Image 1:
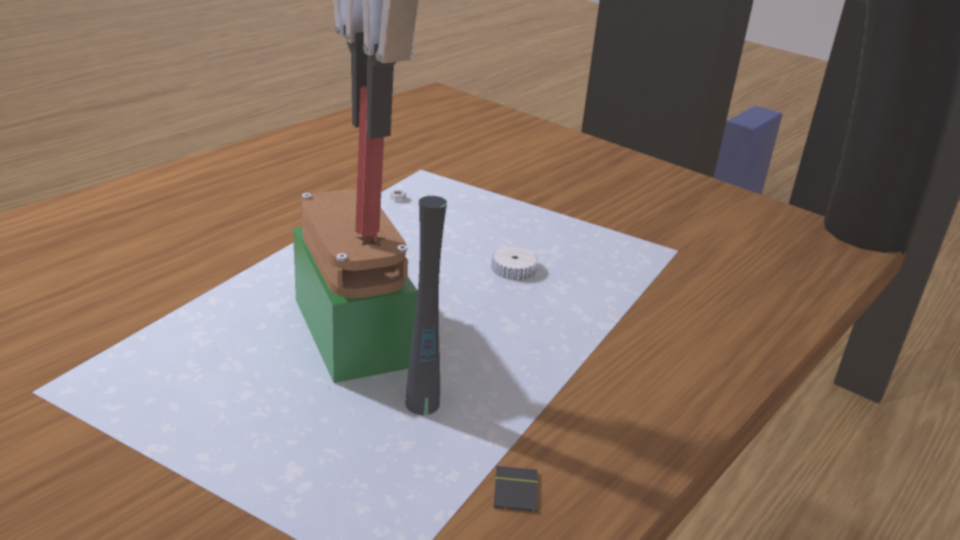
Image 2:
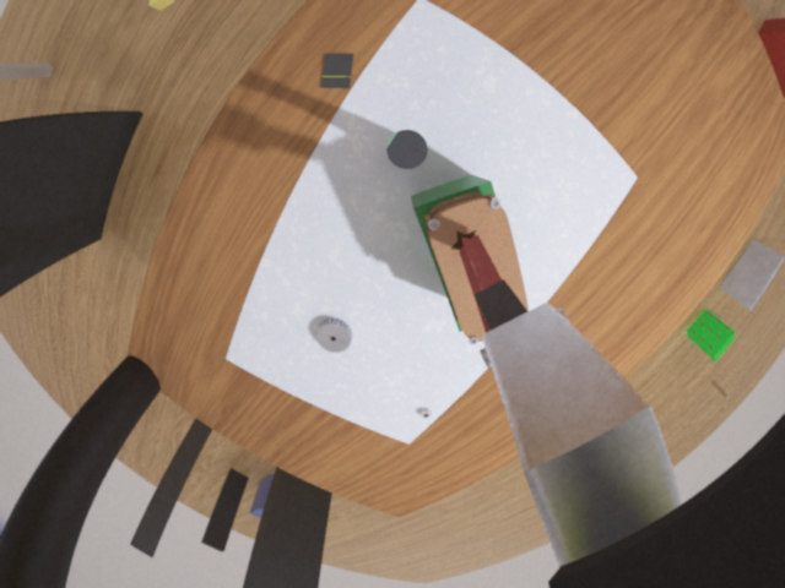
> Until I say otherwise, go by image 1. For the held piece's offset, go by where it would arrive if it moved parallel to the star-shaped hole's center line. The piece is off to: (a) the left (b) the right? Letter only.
a

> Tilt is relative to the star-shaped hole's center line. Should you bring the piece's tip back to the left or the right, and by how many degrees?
The right, 1.8°

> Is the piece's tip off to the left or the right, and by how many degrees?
The left, 1.8°

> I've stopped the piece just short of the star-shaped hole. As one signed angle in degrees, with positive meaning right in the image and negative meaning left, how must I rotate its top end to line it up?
-1.8°

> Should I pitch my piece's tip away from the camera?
Yes.

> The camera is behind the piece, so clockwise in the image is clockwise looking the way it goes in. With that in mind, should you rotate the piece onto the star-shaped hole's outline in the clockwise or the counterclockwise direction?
Rotate it in the clockwise direction.

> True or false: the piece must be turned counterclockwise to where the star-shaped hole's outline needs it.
False

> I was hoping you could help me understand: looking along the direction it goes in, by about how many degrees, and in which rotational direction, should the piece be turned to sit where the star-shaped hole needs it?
9.0° clockwise
